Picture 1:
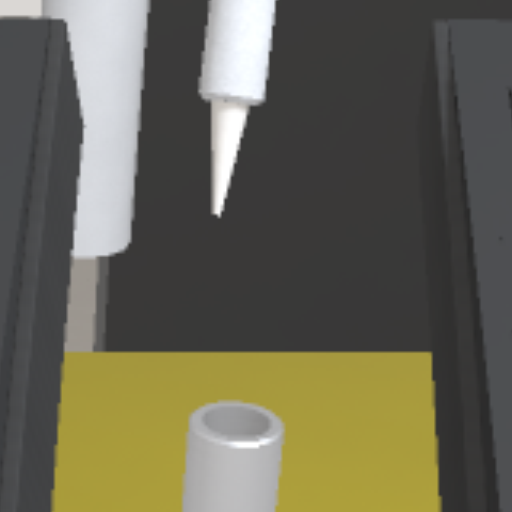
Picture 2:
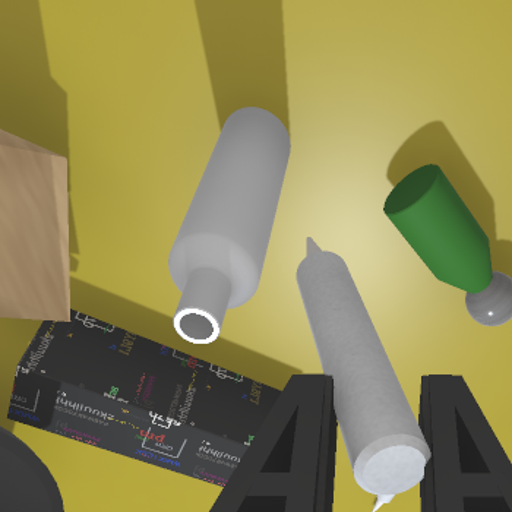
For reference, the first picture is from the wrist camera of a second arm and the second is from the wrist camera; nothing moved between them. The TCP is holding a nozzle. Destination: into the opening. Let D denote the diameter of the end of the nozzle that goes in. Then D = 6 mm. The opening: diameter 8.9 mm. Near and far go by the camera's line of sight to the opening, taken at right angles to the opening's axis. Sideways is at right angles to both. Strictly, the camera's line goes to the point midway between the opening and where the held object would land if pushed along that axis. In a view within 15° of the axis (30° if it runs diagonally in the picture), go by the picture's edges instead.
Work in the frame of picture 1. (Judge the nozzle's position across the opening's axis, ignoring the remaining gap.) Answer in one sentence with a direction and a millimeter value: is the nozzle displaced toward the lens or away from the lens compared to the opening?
It is displaced 47.0 mm away from the lens.

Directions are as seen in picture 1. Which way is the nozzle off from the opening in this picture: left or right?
left

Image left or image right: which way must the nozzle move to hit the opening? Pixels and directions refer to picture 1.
Image right

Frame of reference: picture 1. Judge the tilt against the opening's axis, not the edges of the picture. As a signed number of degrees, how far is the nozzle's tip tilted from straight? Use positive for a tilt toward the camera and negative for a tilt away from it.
+15.8°

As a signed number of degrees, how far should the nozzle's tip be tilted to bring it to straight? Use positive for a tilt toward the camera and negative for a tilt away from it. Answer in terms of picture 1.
-15.8°

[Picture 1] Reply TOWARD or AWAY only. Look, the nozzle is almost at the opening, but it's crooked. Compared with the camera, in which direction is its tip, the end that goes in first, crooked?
TOWARD

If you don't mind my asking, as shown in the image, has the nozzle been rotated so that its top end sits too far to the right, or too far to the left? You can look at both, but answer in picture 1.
Its top end sits 1.8° too far to the right.

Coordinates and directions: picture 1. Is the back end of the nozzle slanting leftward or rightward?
It slants rightward.
